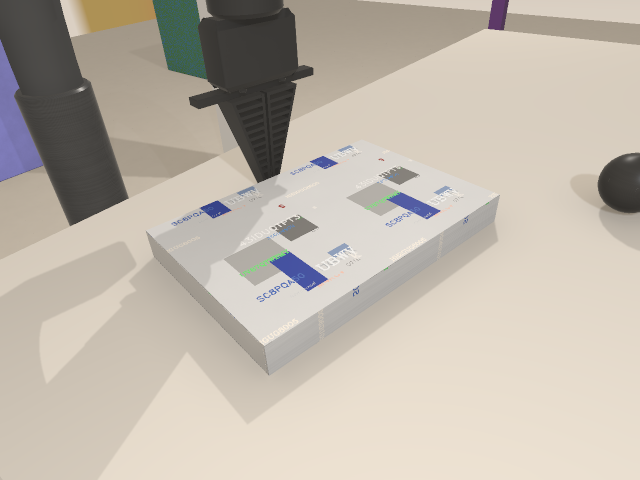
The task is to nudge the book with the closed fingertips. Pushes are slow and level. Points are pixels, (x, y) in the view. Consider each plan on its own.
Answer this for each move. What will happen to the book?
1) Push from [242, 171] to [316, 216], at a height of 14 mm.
It slides along with almost no turn.
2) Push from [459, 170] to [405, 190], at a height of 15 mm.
It slides along with almost no turn.
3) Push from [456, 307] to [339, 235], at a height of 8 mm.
It slides along with almost no turn.
